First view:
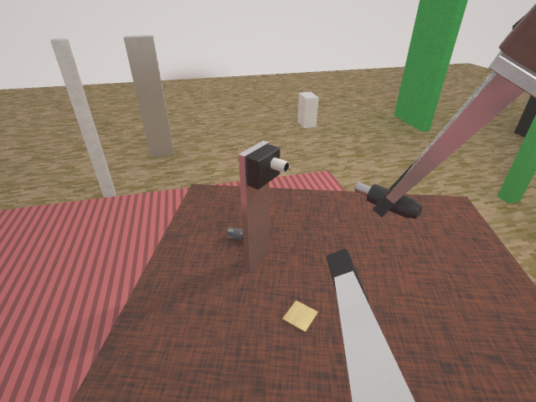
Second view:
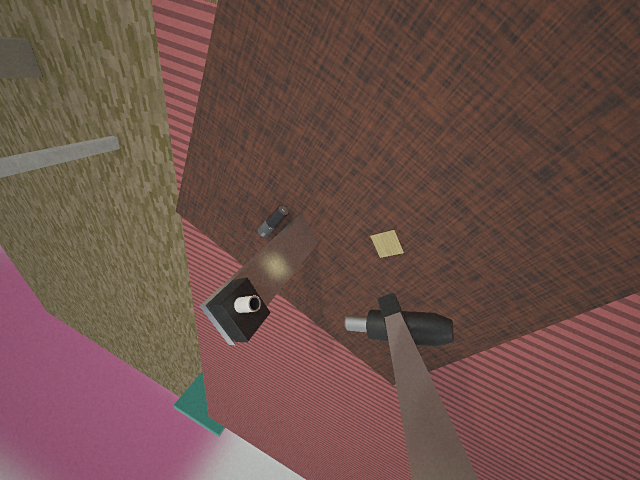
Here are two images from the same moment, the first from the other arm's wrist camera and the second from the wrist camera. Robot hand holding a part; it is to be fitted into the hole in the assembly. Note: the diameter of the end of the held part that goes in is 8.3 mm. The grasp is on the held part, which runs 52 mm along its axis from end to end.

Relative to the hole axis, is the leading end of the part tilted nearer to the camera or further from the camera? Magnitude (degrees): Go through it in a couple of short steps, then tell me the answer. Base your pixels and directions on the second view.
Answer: If it were straight, the part would be seen about 59° from end-on
It's seen about 65° from end-on
Its tail end leans 65 - 59 = 6° further from the camera, so its leading end points nearer to the camera
=> Nearer, 6 degrees

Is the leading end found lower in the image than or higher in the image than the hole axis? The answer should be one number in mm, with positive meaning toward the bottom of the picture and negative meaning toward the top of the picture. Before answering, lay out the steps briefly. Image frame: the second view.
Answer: Leading end at x=346, y=322, hole at x=254, y=303
Gap along the axis ≈ 73.8 mm
Pushed straight in, it lands at x=253, y=325
Its miss has a component of 21.7 px toward the bottom of the picture
Scale that way ≈ 1.48 px/mm
Offset = 21.7 / 1.48 = 14.7 mm
=> +14.7

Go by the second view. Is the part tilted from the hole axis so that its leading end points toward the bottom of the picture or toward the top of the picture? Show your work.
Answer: Leading end at x=346, y=322
50 mm back along its center line: x=448, y=330
If it were straight, that would be at x=445, y=318
The difference has a component of 12.9 px toward the bottom of the picture
At about 2.38 px/mm, that's 12.9 / 2.38 = 5.4 mm
Its tail end leans asin(5.4 / 50) = 6° that way, so its leading end points toward the top of the picture
=> Up

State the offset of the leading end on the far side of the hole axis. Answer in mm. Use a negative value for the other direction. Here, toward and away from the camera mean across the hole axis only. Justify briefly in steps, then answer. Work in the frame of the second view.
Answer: The second view: leading end at x=346, y=322, hole at x=254, y=303
The first view: leading end at x=356, y=186, hole at x=286, y=167
Let g be the gap along the axis, d the offset away from the second view's camera, and s the offset downward in the second view
s ≈ 14.6 mm
In the second view it looks 47.2 mm out along the axis: 0.65 g + 0.75 d - 0.04 s = 47.2
In the first view it looks 58.7 mm out along the axis: 0.88 g - 0.07 d - 0.46 s = 58.7
Solving: g = 74.3 mm, d = -0.7 mm
=> -0.7
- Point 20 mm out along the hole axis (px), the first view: x=304, y=173
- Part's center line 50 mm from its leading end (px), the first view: x=416, y=211
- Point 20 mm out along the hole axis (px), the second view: x=275, y=301
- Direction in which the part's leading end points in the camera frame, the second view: [-0.87, 0.06, 0.48]
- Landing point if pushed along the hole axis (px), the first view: x=280, y=162

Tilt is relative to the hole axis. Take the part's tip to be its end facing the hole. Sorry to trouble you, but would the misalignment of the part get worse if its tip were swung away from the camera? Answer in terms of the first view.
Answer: Yes

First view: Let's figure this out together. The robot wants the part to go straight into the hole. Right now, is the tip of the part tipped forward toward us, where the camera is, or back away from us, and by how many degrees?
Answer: Back away from us, 7 degrees.
